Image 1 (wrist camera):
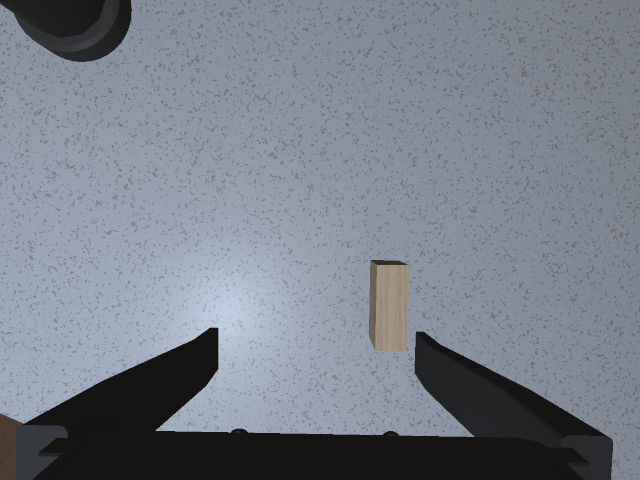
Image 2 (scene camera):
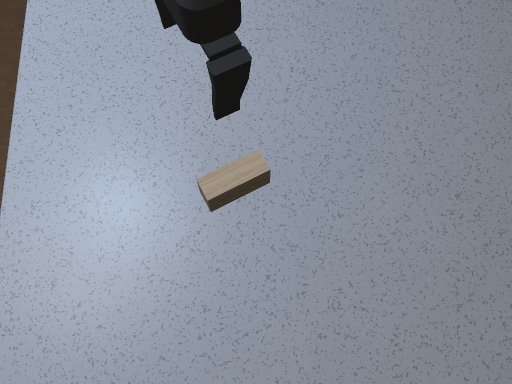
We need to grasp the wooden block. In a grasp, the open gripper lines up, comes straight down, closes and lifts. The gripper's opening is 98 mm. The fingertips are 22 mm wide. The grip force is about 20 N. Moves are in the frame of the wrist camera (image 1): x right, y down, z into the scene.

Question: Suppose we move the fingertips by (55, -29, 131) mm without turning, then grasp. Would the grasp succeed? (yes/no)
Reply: yes

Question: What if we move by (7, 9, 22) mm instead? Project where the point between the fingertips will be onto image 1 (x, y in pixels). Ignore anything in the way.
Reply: (330, 353)

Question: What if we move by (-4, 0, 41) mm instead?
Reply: (310, 328)
